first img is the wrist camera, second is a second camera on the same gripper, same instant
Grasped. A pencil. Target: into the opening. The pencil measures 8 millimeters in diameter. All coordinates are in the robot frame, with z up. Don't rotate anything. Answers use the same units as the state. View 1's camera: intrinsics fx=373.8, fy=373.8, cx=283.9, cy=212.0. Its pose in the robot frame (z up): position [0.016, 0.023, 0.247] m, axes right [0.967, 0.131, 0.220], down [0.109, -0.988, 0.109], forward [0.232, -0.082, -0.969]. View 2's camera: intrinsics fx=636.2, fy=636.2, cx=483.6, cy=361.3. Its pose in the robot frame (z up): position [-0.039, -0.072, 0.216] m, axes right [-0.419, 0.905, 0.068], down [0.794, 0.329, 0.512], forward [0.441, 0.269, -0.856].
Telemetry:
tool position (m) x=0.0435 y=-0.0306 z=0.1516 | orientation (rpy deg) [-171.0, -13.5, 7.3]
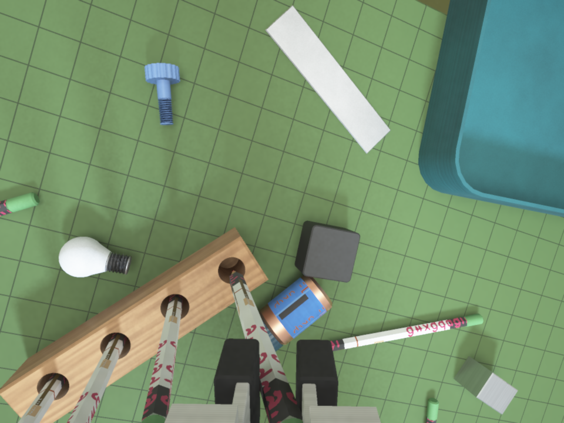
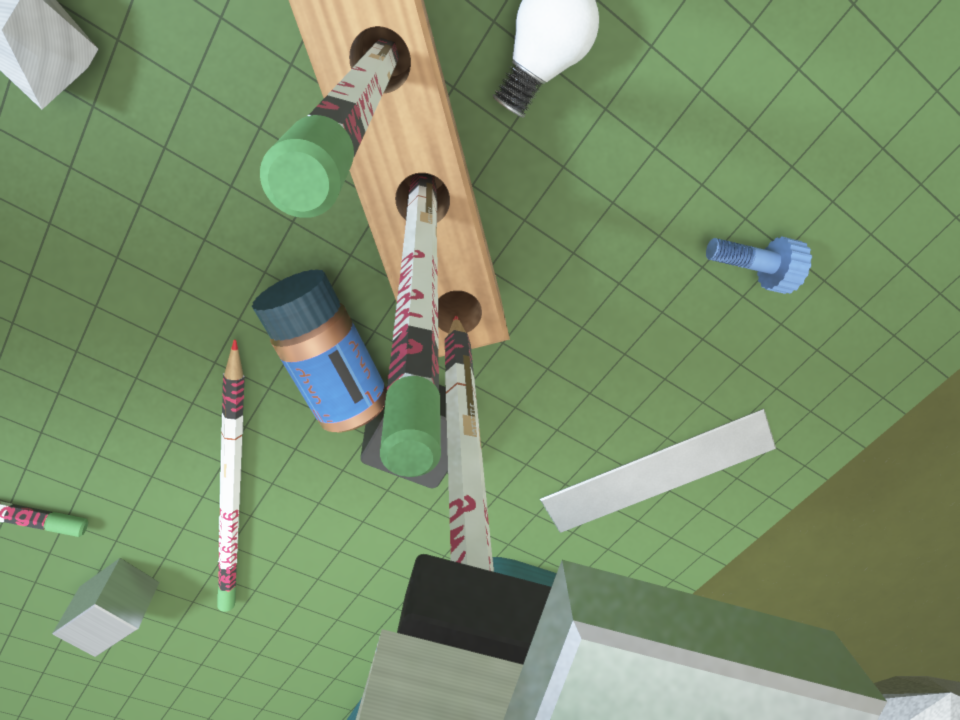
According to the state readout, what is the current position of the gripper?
x=0.0435 y=-0.0306 z=0.1516
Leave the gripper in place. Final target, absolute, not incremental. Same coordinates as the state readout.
x=0.0435 y=-0.0306 z=0.1516
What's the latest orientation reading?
[-171.0, -13.5, 7.3]
